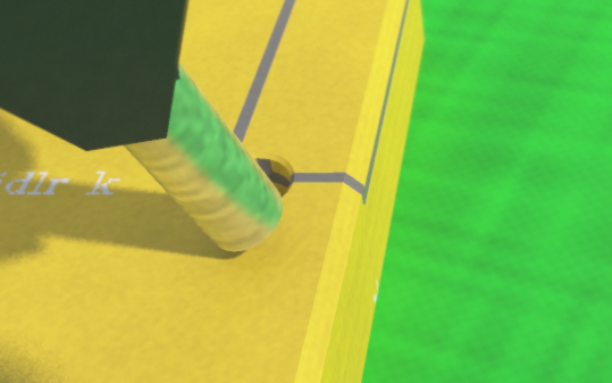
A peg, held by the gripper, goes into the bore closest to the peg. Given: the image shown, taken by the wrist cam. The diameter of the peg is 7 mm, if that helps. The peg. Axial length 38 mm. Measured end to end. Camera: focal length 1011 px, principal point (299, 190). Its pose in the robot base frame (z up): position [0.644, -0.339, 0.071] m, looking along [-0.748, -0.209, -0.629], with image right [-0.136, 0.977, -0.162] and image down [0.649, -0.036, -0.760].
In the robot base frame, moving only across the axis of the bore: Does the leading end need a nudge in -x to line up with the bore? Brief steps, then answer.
Move right ≈ 0.7 mm, along [-0.33, 0.94, 0.00]
Move away from the camera ≈ 8.0 mm, along [-0.94, -0.33, 0.00]
x: 0.7 × -0.33 + 8.0 × -0.94 = -7.8 mm
So: Yes
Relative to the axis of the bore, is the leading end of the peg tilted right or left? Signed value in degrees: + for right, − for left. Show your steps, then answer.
Leading end at (248, 219)
10 mm back along its center line: (194, 155)
If it were straight, that would be at (223, 124)
The difference has a component of 35.9 px left
At about 12.89 px/mm, that's 35.9 / 12.89 = 2.8 mm
Its upper end leans asin(2.8 / 10) = 16° that way, so its leading end points right
So: 16
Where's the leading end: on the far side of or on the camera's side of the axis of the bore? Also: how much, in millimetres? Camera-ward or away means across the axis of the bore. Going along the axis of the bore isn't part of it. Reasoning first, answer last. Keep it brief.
Leading end at (248, 219), bore at (247, 181)
Gap along the axis ≈ 2.2 mm
Pushed straight in, it lands at (253, 238)
Its miss has a component of 56.7 px towards the camera
Scale that way ≈ 7.12 px/mm
Offset = 56.7 / 7.12 = 8.0 mm
So: 8.0 mm to the camera's side
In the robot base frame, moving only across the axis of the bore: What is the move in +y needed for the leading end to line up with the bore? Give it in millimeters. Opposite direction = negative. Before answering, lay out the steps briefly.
Move right ≈ 0.7 mm, along [-0.33, 0.94, 0.00]
Move away from the camera ≈ 8.0 mm, along [-0.94, -0.33, 0.00]
y: 0.7 × 0.94 + 8.0 × -0.33 = -2.0 mm
So: -2.0
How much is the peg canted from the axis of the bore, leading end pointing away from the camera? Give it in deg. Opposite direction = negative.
13
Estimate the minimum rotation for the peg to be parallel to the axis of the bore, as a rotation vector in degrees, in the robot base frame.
[-11, -17, 0]
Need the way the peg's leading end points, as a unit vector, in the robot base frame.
[-0.29, 0.19, -0.94]
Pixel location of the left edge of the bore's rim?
(205, 192)
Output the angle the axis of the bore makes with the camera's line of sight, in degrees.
52
